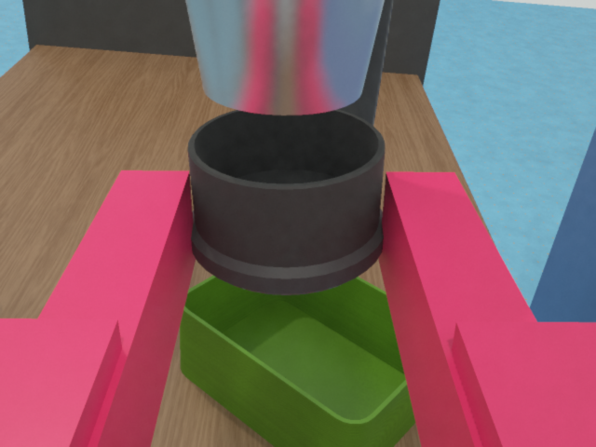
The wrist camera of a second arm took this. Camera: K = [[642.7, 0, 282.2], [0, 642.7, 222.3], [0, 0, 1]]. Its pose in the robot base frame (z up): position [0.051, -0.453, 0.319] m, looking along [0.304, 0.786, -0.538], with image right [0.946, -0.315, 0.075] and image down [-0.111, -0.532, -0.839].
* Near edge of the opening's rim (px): (286, 183)
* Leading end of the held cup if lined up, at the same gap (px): (285, 85)
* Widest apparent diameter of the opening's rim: 184 px
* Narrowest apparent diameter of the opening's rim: 79 px
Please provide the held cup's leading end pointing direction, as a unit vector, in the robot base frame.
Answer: [0.04, -0.06, -1.00]
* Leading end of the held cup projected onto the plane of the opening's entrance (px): (283, 141)
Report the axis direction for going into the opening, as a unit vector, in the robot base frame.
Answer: [0.08, -0.03, -1.00]
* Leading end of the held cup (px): (282, 87)
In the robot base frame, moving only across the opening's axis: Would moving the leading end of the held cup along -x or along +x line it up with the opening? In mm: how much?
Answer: +x, 0.9 mm
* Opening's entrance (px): (286, 139)
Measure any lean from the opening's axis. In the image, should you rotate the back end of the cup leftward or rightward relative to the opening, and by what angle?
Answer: Leftward, 2°
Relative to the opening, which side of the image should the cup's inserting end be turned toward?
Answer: Right
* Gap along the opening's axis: 11.4 mm
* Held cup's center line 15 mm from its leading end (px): (284, 5)
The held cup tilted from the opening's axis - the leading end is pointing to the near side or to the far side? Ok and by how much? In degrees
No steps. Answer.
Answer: Near side, 2°
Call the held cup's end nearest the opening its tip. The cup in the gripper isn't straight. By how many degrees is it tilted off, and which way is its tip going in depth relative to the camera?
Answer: 2°, tip toward the camera
